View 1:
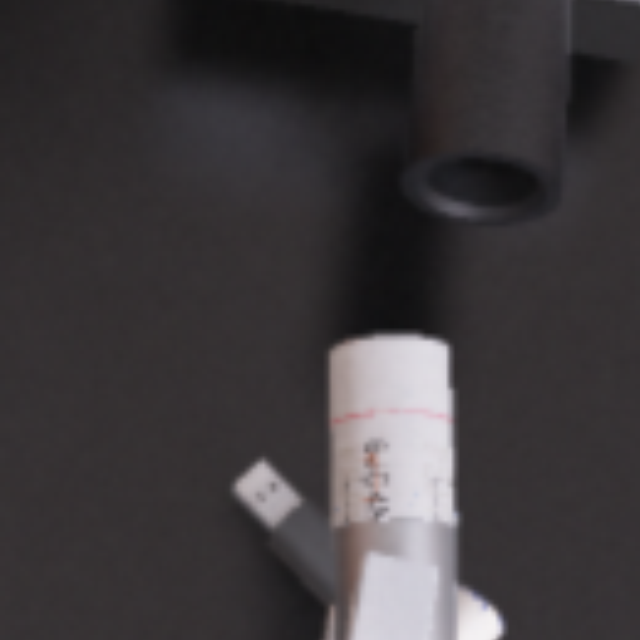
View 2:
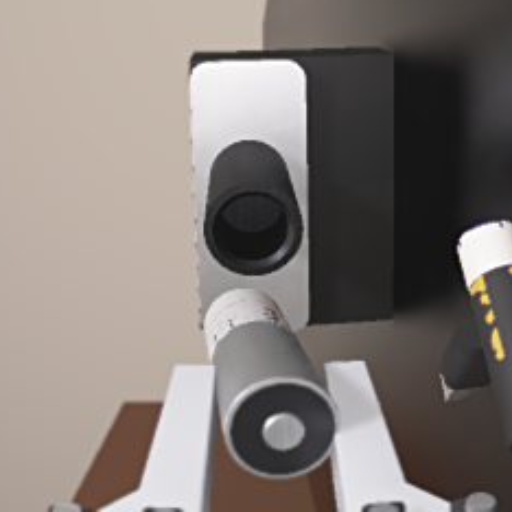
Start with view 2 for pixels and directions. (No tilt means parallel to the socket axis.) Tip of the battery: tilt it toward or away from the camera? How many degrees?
Toward, 9°
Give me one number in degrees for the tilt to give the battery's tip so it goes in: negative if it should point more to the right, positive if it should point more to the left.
-5°
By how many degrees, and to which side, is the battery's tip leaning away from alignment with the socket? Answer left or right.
5 degrees, left
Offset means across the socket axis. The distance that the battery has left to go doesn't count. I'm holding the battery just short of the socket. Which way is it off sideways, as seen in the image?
Left.
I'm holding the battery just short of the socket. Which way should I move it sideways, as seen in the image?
Right.
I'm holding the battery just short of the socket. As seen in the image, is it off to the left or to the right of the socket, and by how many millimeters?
To the left, 4.2 mm
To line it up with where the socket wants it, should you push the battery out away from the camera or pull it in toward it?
Pull in
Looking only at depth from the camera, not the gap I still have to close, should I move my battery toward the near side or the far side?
Toward the near side.
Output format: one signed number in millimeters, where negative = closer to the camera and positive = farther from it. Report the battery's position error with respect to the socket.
14.8
